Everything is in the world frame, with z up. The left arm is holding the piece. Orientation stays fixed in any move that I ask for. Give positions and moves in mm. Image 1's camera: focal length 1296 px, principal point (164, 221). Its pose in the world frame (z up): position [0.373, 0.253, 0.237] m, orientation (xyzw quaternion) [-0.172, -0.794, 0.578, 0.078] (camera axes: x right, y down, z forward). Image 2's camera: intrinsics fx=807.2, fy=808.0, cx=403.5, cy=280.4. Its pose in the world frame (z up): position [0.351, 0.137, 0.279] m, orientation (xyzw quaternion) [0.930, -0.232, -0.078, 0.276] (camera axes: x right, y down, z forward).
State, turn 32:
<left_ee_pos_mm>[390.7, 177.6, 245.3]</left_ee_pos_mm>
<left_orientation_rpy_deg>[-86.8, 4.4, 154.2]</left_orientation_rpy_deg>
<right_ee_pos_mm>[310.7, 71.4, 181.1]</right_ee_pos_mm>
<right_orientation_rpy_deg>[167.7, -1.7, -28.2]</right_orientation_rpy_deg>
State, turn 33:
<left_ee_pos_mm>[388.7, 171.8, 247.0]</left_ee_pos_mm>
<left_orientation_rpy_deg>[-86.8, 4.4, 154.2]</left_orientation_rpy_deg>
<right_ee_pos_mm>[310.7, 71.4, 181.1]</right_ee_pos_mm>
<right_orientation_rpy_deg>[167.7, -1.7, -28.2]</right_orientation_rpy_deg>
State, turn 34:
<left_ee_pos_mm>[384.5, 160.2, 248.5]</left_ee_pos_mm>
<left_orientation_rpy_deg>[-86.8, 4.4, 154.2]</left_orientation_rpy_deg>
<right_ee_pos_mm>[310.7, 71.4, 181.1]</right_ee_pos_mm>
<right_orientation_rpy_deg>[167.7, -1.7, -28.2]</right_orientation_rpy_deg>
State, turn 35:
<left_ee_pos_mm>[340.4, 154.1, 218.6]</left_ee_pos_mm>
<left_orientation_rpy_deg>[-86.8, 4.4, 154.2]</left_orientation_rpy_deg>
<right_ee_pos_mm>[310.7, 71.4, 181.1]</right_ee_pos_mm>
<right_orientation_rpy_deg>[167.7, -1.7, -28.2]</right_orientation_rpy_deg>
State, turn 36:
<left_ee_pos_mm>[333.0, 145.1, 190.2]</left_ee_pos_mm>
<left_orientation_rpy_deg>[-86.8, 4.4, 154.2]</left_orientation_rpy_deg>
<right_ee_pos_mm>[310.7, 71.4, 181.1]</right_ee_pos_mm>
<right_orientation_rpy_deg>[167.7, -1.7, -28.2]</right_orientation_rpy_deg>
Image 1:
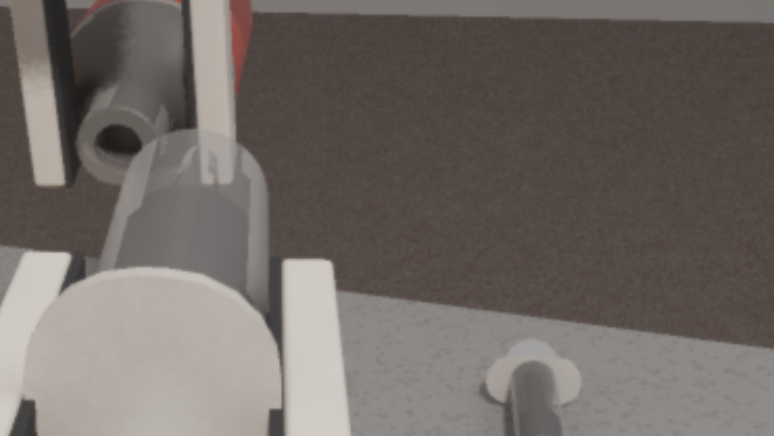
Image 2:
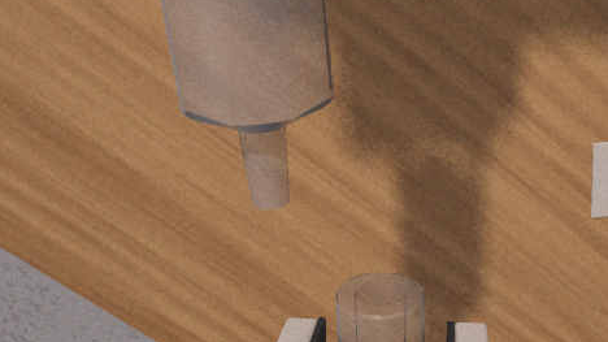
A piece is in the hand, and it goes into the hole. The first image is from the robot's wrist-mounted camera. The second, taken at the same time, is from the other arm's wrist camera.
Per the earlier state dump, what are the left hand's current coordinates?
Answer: [333.0, 145.1, 190.2]
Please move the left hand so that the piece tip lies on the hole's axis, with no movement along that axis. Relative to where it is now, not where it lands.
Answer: [11.4, -6.3, -2.3]
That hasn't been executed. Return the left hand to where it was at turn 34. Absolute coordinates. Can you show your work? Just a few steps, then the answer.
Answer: Now at [333.0, 145.1, 190.2]
Move by [51.5, 15.1, 58.3]
x: 333.0 + 51.5 = 384.5
y: 145.1 + 15.1 = 160.2
z: 190.2 + 58.3 = 248.5
Answer: [384.5, 160.2, 248.5]
